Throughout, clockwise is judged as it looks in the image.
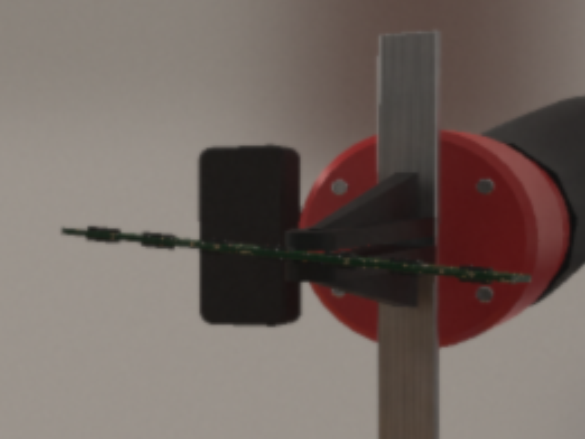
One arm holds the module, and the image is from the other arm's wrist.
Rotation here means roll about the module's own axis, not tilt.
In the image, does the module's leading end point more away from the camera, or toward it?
toward
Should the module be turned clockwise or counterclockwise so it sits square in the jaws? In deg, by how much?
counterclockwise, 5°
